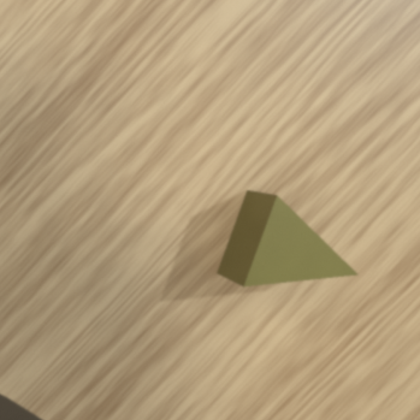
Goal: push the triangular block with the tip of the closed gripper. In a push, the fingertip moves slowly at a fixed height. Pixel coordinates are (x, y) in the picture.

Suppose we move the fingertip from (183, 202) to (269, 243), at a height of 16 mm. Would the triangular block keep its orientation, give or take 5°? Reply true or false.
true
